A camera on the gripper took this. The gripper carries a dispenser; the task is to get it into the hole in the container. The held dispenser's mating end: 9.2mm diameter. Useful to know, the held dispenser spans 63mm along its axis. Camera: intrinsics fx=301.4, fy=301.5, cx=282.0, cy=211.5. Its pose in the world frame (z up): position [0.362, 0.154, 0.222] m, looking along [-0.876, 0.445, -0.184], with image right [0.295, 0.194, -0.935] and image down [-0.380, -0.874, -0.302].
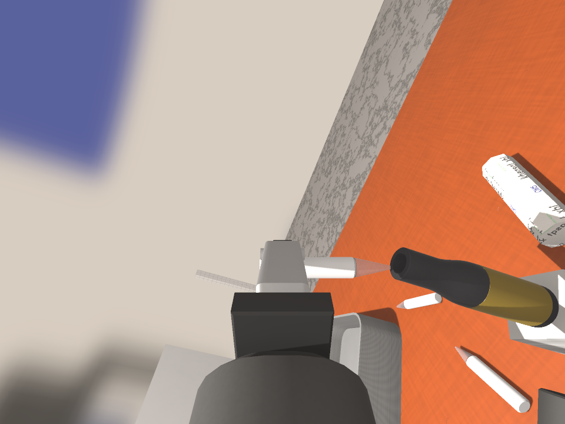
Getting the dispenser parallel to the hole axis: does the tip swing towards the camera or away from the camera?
Away
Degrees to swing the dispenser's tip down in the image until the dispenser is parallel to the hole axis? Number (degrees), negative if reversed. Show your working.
Tip at [390, 267]
30 mm back along its center line: [327, 267]
If it were straight, that would be at [333, 250]
The difference has a component of 18.9 px down in the image
At about 2.13 px/mm, that's 18.9 / 2.13 = 8.9 mm
Its tail end leans asin(8.9 / 30) = 17° that way, so its tip points up in the image
Final answer: +17
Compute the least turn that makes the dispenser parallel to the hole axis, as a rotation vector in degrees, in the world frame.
[-11, 17, 0]
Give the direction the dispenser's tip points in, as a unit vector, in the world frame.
[0.30, 0.19, -0.94]
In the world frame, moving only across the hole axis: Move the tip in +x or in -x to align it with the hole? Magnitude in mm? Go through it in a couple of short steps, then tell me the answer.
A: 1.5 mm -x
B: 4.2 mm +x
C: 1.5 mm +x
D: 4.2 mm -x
Move down in the image ≈ -3.3 mm, along [-0.40, -0.92, 0.00]
Move away from the camera ≈ -3.1 mm, along [-0.92, 0.40, 0.00]
x: -3.3 × -0.4 + -3.1 × -0.92 = 4.2 mm
Final answer: B
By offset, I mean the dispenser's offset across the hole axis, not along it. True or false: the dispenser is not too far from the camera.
False
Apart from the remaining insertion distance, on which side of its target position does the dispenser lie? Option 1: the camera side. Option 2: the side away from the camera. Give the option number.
2
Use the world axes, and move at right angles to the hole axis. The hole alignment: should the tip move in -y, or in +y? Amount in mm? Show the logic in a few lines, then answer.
Move down in the image ≈ -3.3 mm, along [-0.40, -0.92, 0.00]
Move away from the camera ≈ -3.1 mm, along [-0.92, 0.40, 0.00]
y: -3.3 × -0.92 + -3.1 × 0.4 = 1.8 mm
Final answer: +y, 1.8 mm
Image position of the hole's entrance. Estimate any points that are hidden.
[399, 263]
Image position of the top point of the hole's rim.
[402, 252]
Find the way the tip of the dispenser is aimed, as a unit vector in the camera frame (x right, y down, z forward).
[1.00, 0.00, 0.00]
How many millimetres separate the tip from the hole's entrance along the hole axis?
2.0 mm
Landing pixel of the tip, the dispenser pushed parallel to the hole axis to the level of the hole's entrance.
[393, 268]
